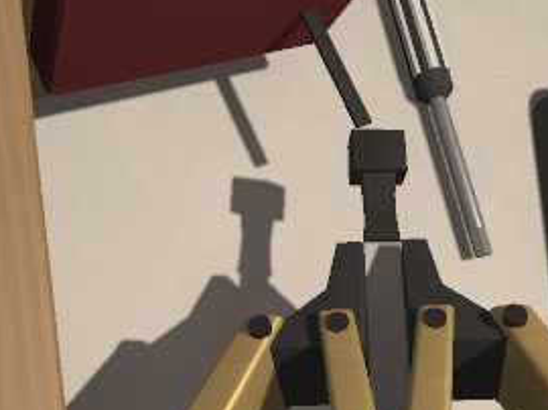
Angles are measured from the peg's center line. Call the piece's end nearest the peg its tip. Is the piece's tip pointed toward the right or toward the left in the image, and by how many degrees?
Toward the right, 20°
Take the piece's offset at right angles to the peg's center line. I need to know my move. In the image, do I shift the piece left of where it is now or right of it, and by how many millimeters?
Left of it, 1.1 mm
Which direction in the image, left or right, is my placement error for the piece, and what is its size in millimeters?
Right, 1.1 mm
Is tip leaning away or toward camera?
away
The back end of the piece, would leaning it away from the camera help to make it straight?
Yes
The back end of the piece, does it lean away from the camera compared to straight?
No
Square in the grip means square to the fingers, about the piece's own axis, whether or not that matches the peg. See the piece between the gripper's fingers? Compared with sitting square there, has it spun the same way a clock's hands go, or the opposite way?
It has spun the same way as a clock's hands, by 8°.
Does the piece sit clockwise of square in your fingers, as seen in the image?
Yes
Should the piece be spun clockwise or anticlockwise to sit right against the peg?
clockwise
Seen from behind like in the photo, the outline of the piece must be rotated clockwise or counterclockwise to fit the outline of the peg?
clockwise
